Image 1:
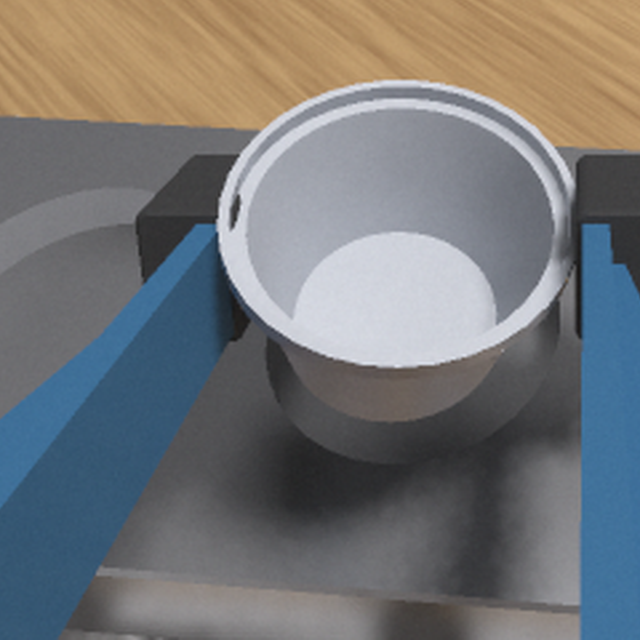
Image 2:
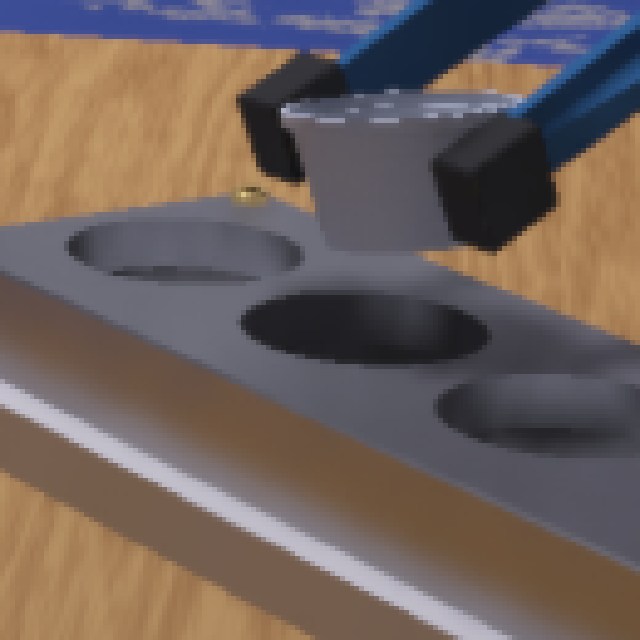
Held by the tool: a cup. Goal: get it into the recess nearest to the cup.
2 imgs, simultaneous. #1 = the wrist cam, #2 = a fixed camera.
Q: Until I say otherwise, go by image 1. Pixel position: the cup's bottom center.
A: [396, 318]

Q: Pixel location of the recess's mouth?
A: [415, 320]

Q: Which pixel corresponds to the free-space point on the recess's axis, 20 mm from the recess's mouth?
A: [396, 219]

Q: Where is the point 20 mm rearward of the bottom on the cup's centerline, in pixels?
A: [405, 206]

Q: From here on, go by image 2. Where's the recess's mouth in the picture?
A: [365, 327]

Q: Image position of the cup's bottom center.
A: [408, 240]

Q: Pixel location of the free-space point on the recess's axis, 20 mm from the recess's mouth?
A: [373, 196]

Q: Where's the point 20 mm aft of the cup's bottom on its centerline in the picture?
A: [401, 106]

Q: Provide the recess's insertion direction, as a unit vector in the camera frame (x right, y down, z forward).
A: [-0.07, 0.97, 0.23]

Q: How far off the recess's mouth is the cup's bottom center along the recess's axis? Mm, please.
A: 12.1 mm

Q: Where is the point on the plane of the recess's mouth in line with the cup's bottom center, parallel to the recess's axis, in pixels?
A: [403, 319]

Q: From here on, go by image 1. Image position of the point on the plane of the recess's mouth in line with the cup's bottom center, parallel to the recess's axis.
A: [408, 376]

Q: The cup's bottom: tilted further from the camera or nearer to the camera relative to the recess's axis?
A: further

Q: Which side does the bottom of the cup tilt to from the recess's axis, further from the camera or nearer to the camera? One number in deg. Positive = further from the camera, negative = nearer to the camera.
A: 3

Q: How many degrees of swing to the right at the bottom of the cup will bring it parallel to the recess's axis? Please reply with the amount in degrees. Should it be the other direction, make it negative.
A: 9

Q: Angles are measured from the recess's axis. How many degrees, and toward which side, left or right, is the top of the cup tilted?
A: 9 degrees, right

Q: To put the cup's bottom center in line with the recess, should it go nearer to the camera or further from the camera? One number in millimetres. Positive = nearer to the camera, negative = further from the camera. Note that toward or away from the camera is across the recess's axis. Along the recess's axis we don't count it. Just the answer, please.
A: -7.5

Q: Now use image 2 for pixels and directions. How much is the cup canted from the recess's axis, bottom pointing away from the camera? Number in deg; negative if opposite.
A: -7

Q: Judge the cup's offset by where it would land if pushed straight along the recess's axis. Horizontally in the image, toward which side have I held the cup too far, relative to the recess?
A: The right.

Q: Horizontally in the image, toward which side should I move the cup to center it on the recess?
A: The left.
